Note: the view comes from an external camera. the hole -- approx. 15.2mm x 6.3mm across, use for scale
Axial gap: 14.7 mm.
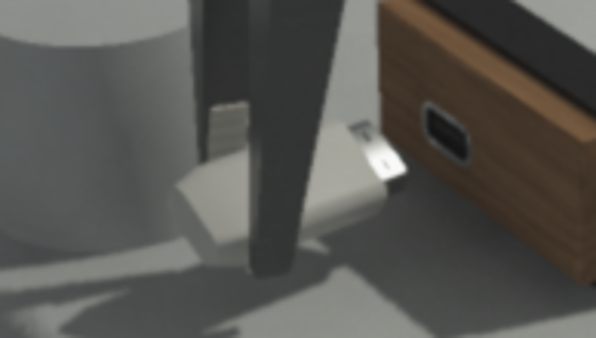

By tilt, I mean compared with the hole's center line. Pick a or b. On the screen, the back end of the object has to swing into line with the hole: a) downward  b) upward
b

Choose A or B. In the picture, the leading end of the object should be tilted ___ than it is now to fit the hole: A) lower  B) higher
A

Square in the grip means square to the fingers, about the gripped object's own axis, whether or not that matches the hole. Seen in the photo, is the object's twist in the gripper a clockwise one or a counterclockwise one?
It's a clockwise twist.

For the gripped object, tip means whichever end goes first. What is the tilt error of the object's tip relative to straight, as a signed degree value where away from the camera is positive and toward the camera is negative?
+8°

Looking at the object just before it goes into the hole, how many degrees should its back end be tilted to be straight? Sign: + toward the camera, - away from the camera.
-8°

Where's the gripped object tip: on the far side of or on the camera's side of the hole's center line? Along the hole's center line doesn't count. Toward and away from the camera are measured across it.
Camera's side

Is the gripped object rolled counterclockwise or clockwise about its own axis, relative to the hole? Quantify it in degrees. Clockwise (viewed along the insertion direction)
Clockwise, 33°
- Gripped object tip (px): (384, 155)
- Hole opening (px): (446, 134)
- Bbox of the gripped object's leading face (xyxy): [360, 119, 408, 191]
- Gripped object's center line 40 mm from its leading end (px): (197, 224)
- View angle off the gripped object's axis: 56°
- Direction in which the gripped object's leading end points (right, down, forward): [0.70, -0.31, 0.64]
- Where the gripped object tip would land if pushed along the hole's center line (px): (455, 135)
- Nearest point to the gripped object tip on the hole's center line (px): (375, 154)
